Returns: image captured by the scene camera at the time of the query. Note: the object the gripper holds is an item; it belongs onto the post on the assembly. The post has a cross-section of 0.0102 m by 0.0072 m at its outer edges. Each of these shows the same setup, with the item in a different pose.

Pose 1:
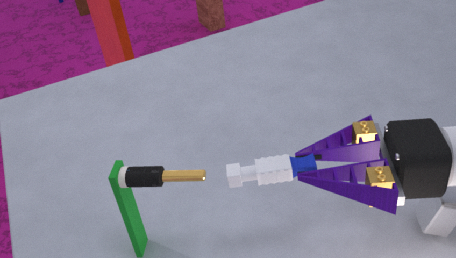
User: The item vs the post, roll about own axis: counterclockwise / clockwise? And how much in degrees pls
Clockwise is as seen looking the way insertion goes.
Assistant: 0°

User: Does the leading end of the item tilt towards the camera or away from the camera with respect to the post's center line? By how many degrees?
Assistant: Towards, 4°

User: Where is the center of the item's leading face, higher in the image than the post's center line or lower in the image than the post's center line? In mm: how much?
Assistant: Lower, 1.2 mm

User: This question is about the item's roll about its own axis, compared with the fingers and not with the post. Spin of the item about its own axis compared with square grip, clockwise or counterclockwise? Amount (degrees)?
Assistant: 0°

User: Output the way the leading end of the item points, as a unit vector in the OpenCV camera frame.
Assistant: [-0.99, 0.15, 0.06]

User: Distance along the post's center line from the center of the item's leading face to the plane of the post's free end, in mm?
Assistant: 18.3 mm

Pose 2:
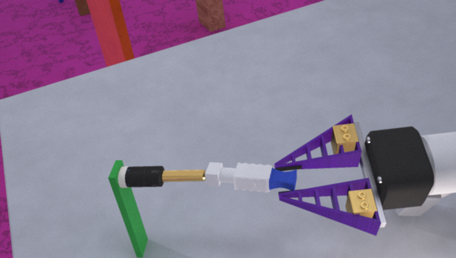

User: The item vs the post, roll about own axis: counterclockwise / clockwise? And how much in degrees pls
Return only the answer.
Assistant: Clockwise, 2°

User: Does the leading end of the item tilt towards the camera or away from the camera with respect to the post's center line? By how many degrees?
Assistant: Away, 5°

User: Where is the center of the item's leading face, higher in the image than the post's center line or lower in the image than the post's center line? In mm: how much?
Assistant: Higher, 1.4 mm

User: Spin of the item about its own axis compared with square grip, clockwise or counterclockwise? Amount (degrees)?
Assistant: Clockwise, 22°

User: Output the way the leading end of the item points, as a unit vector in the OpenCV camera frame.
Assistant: [-0.97, -0.06, 0.24]

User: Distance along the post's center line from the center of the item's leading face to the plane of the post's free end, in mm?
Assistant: 2.6 mm
